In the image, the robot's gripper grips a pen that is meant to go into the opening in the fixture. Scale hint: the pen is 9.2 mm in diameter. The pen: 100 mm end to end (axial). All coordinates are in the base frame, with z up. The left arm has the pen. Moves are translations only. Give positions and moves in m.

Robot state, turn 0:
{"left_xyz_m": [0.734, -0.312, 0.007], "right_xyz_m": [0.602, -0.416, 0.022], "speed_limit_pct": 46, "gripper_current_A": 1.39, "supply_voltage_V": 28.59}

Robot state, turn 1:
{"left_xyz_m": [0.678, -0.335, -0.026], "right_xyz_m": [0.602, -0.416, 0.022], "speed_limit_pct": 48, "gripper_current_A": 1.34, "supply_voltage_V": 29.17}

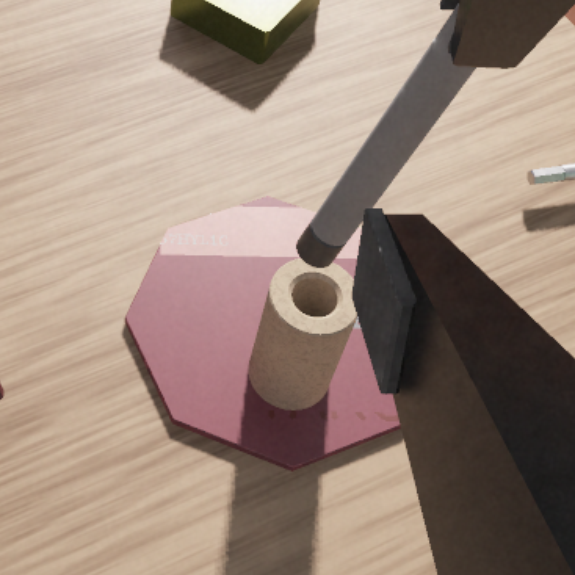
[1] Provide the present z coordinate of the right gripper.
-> 0.022 m
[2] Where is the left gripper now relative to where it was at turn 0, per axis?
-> [-0.056, -0.023, -0.033]
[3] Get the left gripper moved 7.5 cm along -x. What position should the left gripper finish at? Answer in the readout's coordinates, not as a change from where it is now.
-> [0.603, -0.335, -0.026]
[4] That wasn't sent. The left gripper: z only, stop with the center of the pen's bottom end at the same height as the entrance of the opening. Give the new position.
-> [0.678, -0.335, -0.044]
